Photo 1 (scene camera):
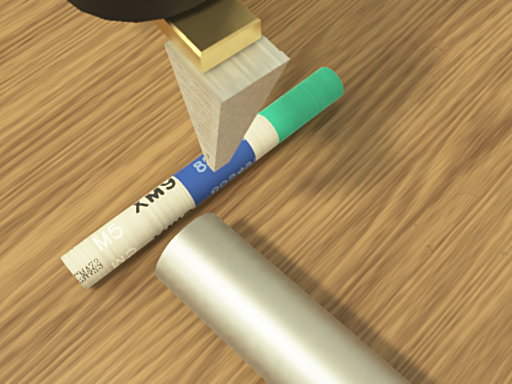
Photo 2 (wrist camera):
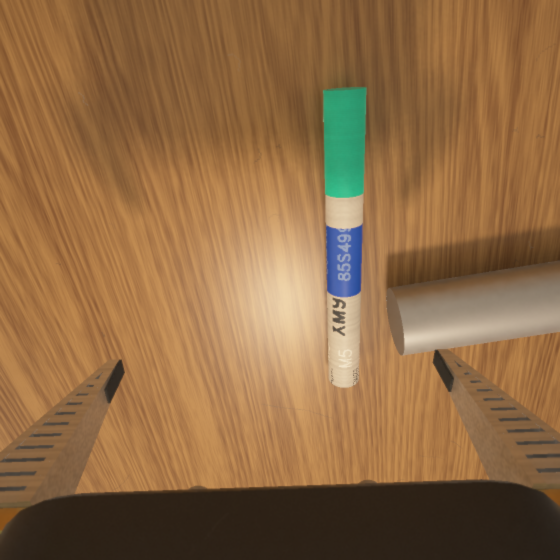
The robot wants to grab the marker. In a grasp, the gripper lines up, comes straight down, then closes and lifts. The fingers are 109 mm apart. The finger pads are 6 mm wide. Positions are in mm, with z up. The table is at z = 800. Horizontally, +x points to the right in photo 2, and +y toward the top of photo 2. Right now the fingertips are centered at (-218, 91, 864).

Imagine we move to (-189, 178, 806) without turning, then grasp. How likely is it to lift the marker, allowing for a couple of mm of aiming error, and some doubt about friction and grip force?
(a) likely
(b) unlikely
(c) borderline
c
